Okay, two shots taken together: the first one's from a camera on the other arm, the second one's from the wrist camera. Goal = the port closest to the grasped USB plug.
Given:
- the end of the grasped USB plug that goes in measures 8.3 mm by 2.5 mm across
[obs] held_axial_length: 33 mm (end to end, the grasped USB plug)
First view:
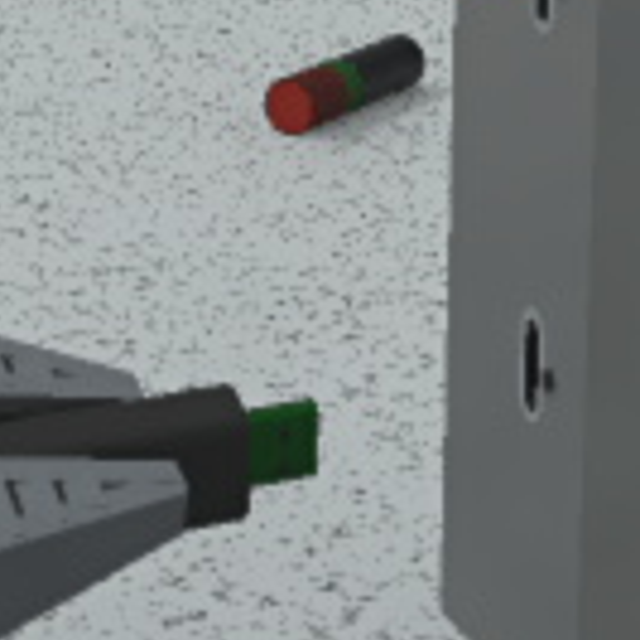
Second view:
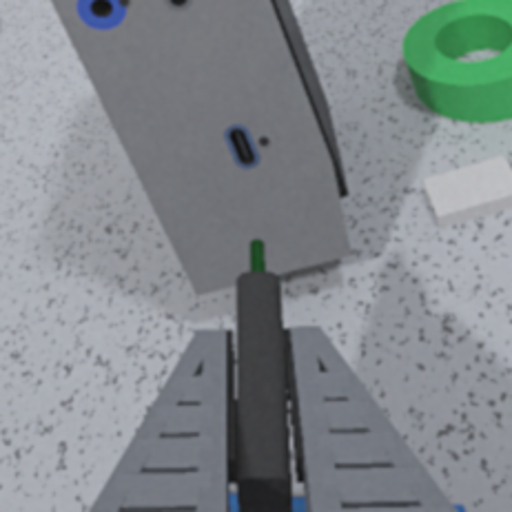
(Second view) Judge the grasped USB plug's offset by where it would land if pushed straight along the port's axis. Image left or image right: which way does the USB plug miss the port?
Image right

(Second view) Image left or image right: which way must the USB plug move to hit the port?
Image left

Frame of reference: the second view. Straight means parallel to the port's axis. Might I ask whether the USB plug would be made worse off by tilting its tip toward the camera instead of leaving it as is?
Yes

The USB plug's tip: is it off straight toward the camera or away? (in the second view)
Toward, by 5.6°.

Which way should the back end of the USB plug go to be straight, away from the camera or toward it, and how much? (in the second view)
Toward the camera, 5.6 degrees.

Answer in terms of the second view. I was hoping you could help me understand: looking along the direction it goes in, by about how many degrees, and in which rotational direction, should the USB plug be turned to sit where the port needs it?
17.2° counterclockwise

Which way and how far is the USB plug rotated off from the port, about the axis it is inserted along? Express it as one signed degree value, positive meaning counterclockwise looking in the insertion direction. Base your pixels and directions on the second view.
-17.2°

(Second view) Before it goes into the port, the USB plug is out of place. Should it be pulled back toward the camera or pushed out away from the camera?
Pulled back

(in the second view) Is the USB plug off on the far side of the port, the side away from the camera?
Yes

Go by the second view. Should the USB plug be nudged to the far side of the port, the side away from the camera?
No
